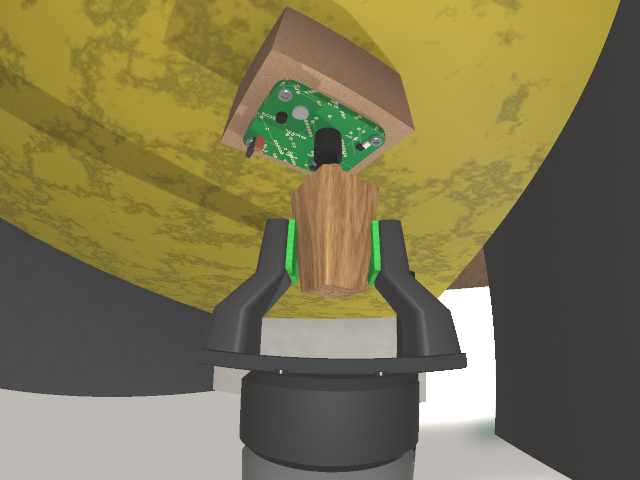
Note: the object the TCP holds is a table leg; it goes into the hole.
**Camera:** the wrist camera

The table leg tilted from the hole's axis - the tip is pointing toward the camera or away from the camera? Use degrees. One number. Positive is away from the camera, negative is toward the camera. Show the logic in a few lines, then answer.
If it were straight, the table leg would be seen about 53° from end-on
It's seen about 53° from end-on
Its rear end leans 53 - 53 = 0°
Answer: 0

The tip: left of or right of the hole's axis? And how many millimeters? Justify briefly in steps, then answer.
Tip at (334, 168), hole at (327, 158)
Gap along the axis ≈ 2.3 mm
Pushed straight in, it lands at (334, 164)
Its miss has a component of 6.5 px right
Scale that way ≈ 2.1 px/mm
Offset = 6.5 / 2.1 = 3.1 mm
Answer: right, 3.1 mm

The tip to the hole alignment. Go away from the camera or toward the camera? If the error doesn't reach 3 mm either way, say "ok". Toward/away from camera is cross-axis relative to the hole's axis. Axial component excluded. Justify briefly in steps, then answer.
Tip at (334, 168), hole at (327, 158)
Gap along the axis ≈ 2.3 mm
Pushed straight in, it lands at (334, 164)
Its miss has a component of 5.2 px away from the camera
Scale that way ≈ 1.3 px/mm
Offset = 5.2 / 1.3 = 4.0 mm
Answer: toward

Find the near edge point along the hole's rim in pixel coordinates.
(327, 152)

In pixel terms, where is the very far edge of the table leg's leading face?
(333, 172)

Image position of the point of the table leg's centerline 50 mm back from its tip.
(333, 269)

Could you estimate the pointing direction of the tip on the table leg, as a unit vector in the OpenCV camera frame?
[0.03, -0.92, 0.39]

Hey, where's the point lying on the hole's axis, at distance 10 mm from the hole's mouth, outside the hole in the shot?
(327, 176)

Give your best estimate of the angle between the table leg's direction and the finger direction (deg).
1 degree
